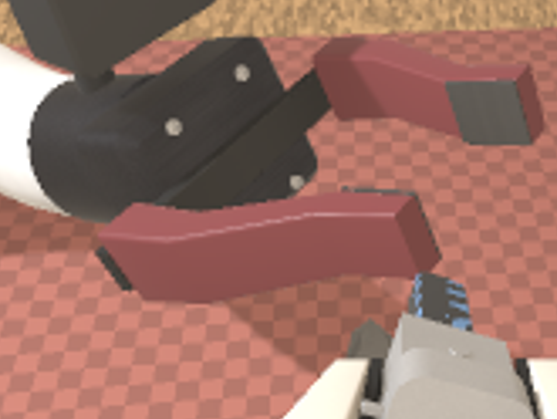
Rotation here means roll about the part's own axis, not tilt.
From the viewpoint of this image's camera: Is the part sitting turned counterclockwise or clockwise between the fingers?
clockwise

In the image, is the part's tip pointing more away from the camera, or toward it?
away

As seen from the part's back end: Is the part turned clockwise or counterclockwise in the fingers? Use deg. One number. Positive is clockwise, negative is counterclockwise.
18
